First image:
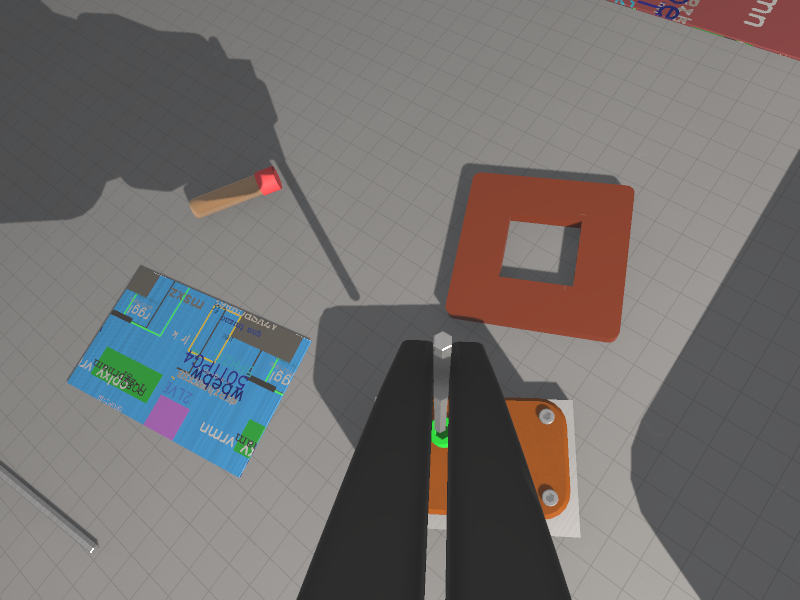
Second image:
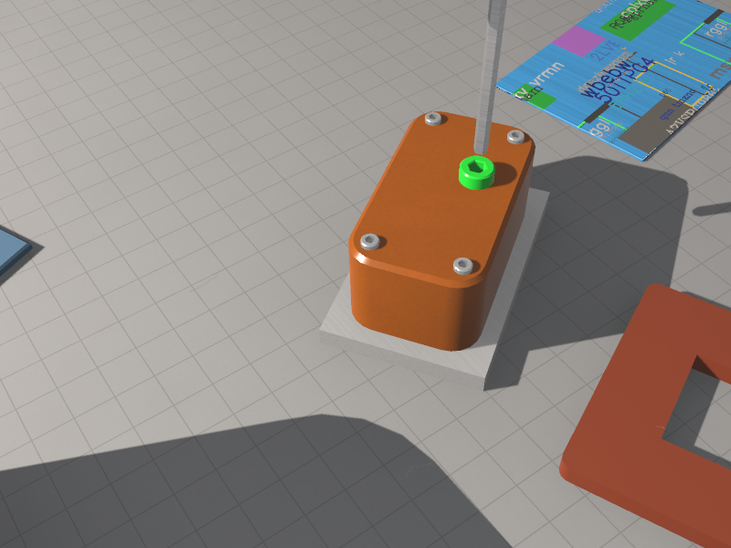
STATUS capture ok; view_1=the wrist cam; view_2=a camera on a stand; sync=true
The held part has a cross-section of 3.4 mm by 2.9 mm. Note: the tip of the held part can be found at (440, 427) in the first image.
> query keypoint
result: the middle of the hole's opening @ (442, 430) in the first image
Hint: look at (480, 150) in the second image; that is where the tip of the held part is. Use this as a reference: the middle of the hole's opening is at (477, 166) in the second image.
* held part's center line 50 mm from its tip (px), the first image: (441, 377)
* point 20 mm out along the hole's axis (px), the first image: (433, 418)
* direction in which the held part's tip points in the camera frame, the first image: [0.06, 0.40, 0.92]
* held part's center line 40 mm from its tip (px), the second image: (496, 11)
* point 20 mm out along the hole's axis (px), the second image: (484, 97)
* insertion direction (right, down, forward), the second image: [0.02, 0.67, 0.74]
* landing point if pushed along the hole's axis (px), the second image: (478, 166)
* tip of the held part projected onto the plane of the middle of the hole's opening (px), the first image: (442, 429)
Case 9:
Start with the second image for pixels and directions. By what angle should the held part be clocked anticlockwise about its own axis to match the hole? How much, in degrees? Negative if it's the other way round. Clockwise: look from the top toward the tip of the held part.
0
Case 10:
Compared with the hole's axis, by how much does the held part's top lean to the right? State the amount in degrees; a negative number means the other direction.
1
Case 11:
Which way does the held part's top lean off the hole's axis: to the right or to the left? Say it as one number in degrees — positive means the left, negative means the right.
-1
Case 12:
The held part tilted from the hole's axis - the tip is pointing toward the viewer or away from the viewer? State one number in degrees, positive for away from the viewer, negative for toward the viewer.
7
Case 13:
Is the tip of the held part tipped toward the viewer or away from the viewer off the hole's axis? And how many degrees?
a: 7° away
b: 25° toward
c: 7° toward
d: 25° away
a
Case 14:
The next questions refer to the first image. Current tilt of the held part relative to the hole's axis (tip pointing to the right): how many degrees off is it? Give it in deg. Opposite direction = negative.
-7
